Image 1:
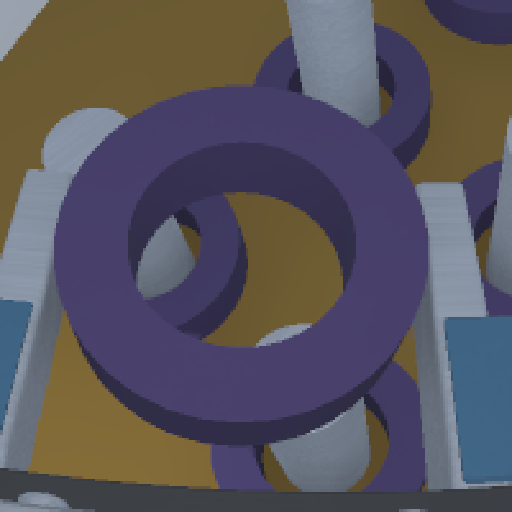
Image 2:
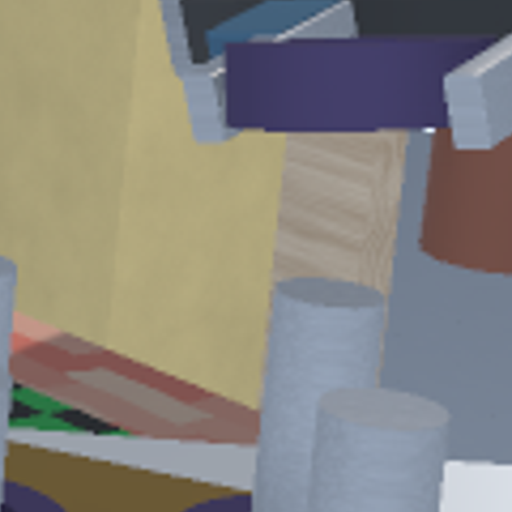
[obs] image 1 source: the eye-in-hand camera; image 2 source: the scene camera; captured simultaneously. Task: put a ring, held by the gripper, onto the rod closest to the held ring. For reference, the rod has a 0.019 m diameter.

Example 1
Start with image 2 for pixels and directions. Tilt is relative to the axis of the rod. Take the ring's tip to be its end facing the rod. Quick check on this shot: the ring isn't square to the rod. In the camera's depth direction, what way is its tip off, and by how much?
Toward the camera, 6.6°

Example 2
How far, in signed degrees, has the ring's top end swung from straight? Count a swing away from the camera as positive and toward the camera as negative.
+6.6°

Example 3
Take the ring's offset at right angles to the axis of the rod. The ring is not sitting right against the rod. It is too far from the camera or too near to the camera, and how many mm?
Too near to the camera, by 6 mm.

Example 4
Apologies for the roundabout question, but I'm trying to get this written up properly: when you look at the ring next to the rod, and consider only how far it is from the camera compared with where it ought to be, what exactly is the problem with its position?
It's too close to the camera

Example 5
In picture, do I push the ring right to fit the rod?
No

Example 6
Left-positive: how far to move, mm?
2 mm

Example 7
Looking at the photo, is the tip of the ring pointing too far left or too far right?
It's pointing too far right.
